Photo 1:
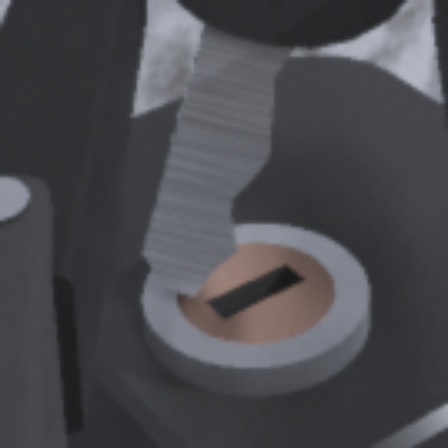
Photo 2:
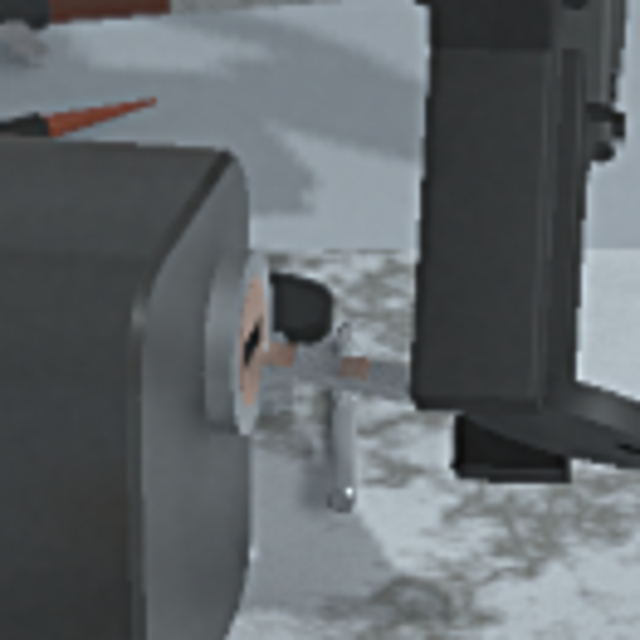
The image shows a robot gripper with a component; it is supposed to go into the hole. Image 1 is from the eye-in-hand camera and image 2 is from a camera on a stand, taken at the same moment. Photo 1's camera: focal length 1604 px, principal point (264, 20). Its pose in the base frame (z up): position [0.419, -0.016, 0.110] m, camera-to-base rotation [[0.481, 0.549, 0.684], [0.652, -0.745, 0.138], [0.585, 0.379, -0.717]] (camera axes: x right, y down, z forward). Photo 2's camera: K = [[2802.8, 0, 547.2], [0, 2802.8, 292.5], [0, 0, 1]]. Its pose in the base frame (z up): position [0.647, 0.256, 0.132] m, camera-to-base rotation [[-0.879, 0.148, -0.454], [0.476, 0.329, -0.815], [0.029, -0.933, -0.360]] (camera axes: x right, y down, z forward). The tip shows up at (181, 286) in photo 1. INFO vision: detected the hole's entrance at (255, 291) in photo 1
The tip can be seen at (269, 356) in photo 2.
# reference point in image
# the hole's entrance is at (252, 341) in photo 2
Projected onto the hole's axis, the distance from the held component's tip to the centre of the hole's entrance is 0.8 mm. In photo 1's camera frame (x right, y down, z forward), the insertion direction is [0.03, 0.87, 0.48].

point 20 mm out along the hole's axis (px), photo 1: (249, 108)
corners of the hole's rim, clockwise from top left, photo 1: (204, 302), (286, 264), (306, 280), (224, 319)
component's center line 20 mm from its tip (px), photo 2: (422, 388)
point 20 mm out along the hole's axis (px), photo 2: (428, 353)
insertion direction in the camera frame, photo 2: [-0.99, -0.06, 0.09]
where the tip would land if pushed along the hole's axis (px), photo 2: (262, 355)
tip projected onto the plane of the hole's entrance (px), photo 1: (181, 293)
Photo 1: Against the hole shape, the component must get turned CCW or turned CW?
CCW
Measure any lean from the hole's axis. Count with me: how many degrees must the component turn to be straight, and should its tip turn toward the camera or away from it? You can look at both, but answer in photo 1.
11 degrees, away from the camera.
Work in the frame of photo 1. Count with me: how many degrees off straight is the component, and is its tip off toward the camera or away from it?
11 degrees, toward the camera.
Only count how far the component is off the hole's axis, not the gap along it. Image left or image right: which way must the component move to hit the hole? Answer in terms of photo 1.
Image right
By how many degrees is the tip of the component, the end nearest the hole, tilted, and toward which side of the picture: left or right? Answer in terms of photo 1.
17° to the left
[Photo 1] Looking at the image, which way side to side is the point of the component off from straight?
Left
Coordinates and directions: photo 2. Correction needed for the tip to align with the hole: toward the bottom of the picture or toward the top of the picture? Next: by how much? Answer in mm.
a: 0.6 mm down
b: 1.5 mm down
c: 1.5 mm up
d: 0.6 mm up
c
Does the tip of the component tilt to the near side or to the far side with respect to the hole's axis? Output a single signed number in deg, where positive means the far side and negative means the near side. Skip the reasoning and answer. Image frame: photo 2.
19
